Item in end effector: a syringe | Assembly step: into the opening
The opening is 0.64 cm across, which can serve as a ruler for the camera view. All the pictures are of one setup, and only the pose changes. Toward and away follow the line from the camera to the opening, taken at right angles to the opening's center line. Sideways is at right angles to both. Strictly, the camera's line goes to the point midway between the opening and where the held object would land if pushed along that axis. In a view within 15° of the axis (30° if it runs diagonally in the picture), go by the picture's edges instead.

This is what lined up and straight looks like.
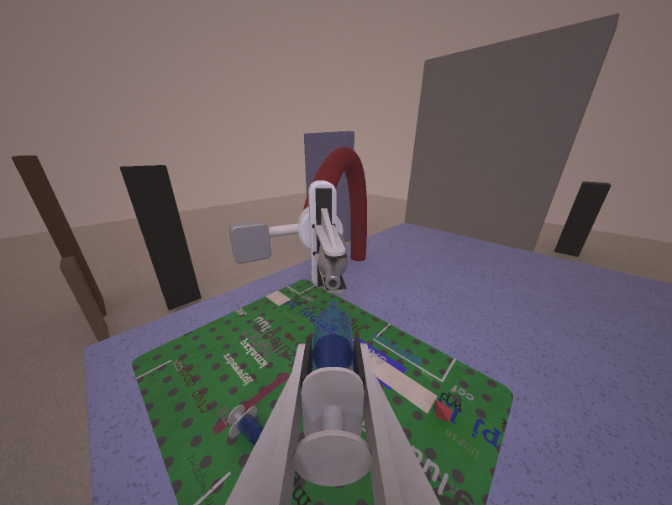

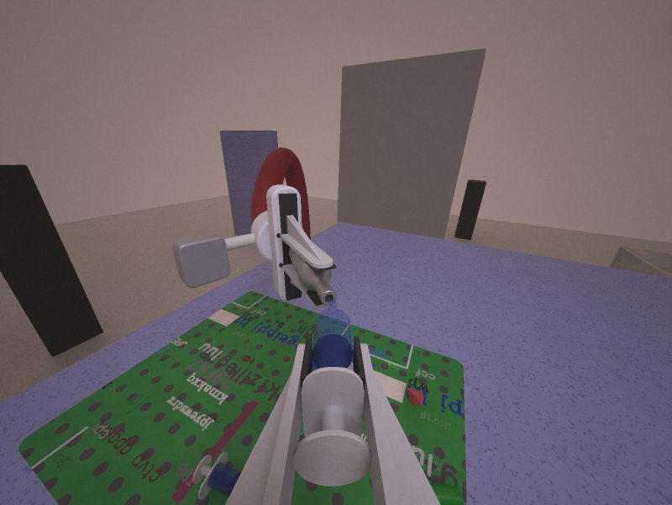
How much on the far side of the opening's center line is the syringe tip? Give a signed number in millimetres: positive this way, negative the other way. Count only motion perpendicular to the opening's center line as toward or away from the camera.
-3.4
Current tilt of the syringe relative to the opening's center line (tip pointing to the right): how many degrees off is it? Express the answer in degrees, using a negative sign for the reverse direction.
16

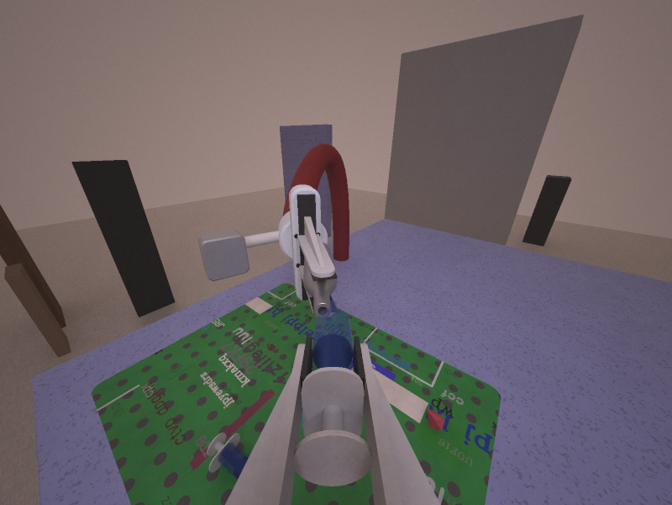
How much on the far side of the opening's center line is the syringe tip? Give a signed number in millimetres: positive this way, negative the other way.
-6.1
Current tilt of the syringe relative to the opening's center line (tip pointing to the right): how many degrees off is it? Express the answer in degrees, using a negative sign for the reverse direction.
5
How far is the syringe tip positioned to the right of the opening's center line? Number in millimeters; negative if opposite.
7.1

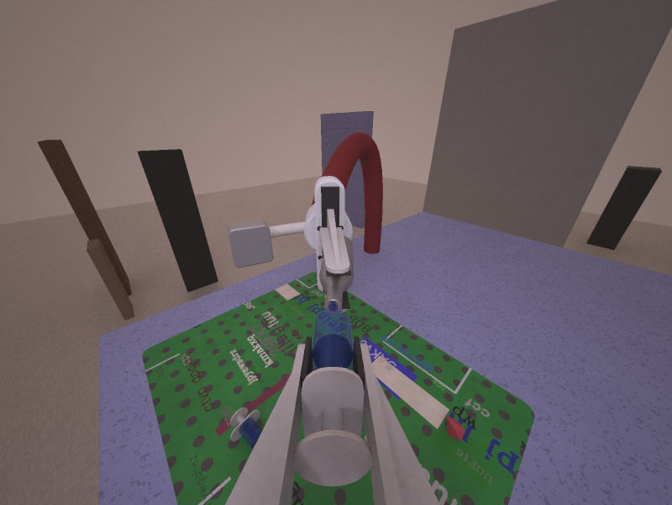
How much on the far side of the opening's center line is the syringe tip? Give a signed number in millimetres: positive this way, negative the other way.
-3.4
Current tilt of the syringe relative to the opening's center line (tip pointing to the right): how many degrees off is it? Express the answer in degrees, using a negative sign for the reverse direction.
-4
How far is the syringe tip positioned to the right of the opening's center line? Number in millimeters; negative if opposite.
-0.4

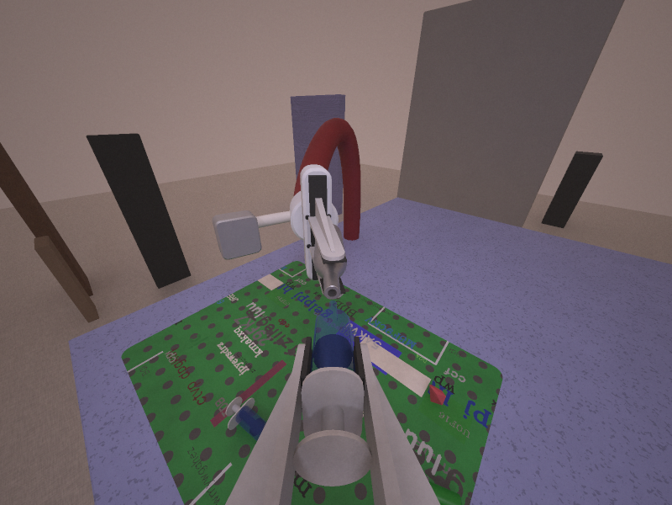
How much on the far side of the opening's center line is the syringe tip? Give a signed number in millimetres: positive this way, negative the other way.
0.0
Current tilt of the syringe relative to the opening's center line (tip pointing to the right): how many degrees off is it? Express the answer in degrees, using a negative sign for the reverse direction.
2
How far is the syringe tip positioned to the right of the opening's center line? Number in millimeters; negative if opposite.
0.0
